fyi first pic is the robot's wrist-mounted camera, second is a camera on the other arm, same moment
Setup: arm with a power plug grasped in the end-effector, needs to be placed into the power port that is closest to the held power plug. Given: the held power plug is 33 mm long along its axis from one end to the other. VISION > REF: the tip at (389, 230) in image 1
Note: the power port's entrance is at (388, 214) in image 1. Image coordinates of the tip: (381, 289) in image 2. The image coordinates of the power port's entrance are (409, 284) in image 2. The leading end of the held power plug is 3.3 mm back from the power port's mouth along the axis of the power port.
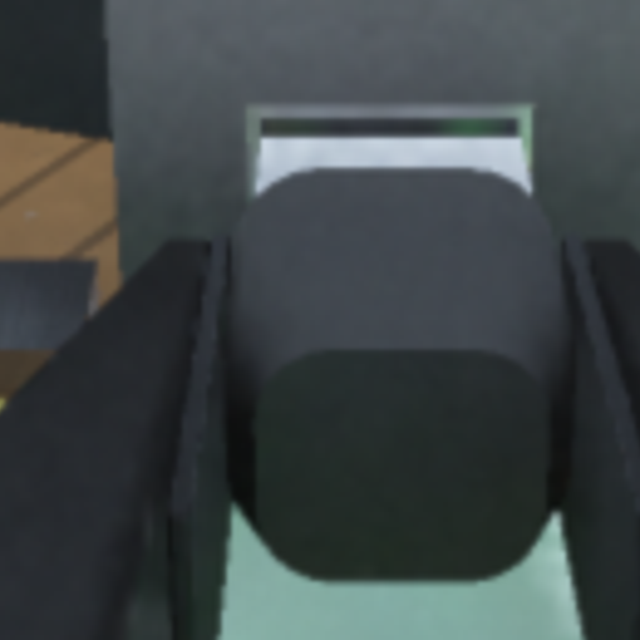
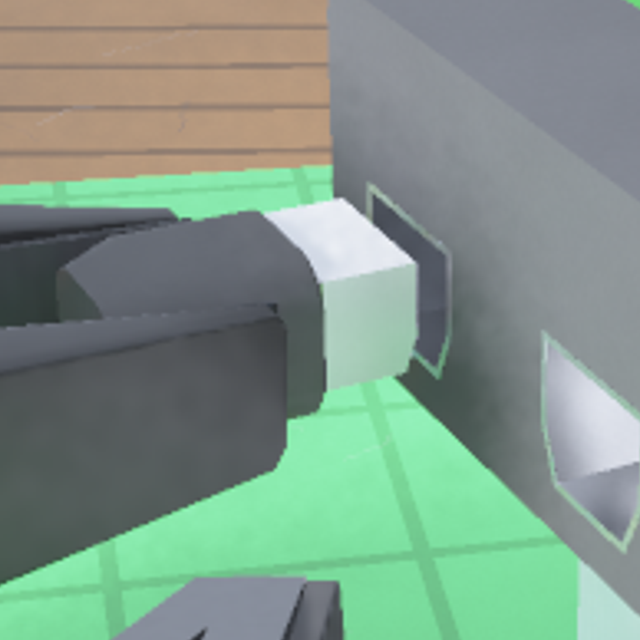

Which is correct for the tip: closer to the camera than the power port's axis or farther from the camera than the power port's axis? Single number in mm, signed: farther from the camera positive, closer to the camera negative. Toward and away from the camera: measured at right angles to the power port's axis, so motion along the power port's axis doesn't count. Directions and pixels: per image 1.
0

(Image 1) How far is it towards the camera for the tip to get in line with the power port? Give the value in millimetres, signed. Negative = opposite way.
0

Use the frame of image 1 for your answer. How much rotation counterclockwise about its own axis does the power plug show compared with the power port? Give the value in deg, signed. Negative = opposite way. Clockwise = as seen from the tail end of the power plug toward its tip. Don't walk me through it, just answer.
0

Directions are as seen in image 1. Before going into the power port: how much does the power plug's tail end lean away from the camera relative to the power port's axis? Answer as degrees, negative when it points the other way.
0
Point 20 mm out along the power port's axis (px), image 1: (394, 341)
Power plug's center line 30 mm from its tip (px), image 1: (400, 445)
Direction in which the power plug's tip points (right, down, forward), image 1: [0.00, -0.44, 0.90]
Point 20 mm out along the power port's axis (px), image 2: (236, 322)
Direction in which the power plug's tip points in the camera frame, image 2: [0.84, -0.23, 0.49]
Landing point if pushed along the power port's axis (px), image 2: (409, 283)
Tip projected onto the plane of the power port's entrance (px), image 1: (388, 211)
